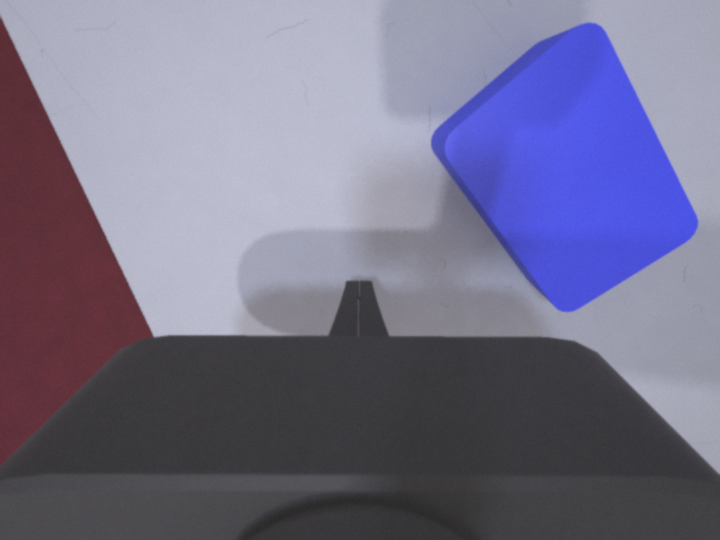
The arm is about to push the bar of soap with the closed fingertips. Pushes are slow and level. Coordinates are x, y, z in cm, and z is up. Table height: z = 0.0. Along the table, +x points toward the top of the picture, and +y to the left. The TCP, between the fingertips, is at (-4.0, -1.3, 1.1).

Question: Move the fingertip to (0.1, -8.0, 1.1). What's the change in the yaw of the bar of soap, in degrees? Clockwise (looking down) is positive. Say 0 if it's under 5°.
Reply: 0
